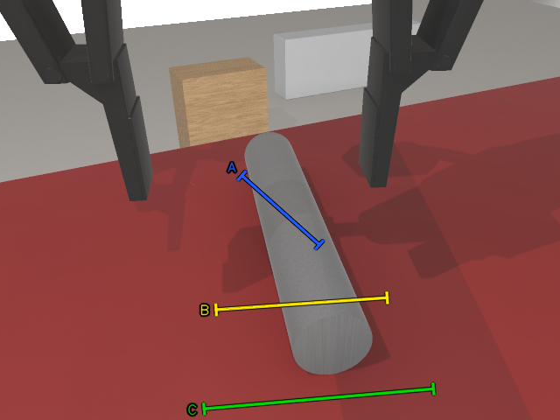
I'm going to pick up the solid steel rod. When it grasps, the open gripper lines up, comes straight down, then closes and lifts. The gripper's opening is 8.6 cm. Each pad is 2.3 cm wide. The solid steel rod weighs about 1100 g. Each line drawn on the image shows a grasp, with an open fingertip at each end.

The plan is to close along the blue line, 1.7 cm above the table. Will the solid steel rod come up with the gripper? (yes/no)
no
